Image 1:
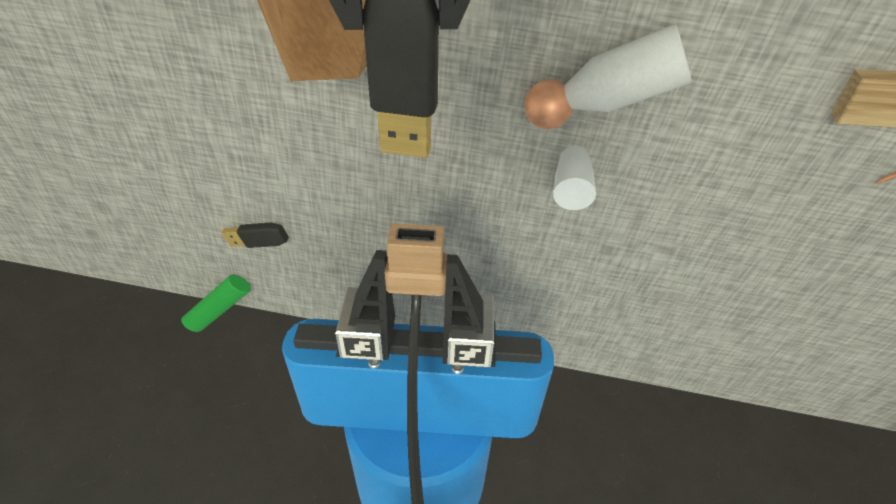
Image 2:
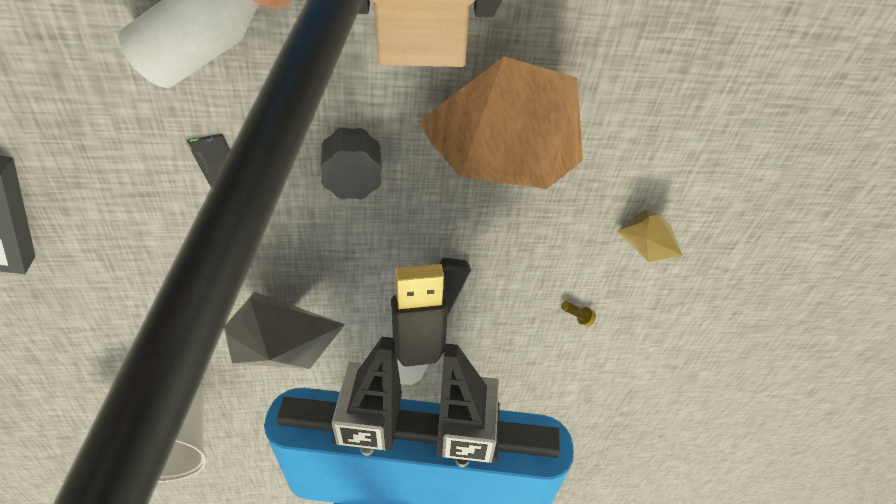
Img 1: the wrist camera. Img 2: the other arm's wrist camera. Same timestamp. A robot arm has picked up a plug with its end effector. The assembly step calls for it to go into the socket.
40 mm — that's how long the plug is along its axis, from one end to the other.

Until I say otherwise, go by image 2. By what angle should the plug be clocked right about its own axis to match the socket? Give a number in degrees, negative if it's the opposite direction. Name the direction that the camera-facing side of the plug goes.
-7.3
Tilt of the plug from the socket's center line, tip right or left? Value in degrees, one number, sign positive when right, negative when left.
0.0
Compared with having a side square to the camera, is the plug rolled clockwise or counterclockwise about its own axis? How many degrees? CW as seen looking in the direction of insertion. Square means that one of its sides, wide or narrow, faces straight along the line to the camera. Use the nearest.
7.2 degrees clockwise
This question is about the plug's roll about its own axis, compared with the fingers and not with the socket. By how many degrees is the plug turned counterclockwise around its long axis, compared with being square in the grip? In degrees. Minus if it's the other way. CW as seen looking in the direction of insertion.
-14.9
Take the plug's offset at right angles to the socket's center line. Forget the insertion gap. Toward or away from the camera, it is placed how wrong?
Too much toward the camera
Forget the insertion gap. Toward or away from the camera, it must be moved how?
Away from the camera
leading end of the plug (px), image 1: (405, 150)
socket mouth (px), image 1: (416, 234)
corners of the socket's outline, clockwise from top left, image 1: (398, 229), (434, 231), (433, 240), (396, 238)
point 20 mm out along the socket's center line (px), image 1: (415, 188)
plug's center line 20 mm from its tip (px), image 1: (403, 75)
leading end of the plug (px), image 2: (419, 271)
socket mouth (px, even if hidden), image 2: (421, 54)
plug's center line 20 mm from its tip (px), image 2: (419, 318)
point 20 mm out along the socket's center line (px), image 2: (421, 132)
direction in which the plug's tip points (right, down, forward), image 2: [0.04, -0.69, -0.72]
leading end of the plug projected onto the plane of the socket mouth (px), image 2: (420, 105)
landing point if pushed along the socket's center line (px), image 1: (410, 280)
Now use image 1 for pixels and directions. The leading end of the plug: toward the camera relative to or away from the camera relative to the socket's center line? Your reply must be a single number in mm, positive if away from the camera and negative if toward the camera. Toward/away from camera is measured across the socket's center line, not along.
-20.5
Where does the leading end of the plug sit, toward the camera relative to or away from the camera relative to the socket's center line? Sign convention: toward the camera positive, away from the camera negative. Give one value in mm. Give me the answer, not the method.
20.5
